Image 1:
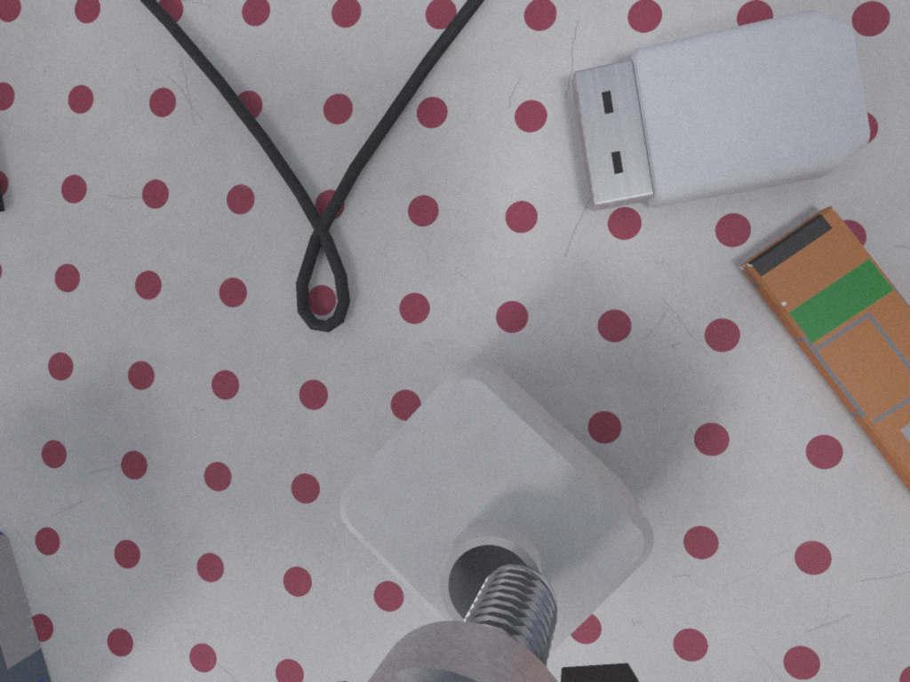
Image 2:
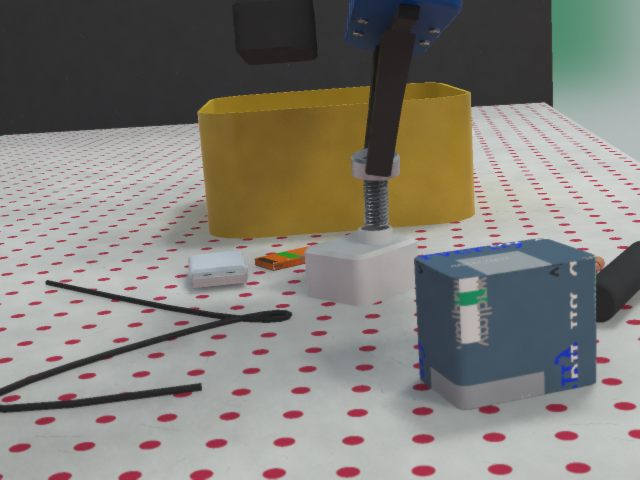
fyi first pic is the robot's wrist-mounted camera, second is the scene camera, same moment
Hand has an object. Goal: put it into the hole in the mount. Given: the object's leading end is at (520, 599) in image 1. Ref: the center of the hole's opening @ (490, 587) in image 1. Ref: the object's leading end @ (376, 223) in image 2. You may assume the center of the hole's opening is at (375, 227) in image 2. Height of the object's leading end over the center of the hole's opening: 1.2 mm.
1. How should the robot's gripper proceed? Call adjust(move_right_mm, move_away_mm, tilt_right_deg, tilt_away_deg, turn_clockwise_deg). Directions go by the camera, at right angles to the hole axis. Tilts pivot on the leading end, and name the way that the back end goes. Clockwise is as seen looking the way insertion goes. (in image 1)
adjust(-4.6, -0.6, 11, -3, 0)
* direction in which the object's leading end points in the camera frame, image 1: [0.31, -0.04, 0.95]
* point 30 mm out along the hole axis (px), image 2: (371, 165)
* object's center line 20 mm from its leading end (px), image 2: (375, 184)
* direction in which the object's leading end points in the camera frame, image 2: [0.04, 0.92, 0.39]
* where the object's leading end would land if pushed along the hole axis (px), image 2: (376, 225)
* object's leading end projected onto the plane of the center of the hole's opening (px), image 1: (520, 596)
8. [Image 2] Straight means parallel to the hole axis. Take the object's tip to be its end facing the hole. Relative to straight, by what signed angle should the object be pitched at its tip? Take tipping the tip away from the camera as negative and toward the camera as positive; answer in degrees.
+11°
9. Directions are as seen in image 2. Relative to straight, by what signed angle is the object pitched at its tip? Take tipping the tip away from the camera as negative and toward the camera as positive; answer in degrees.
-11°
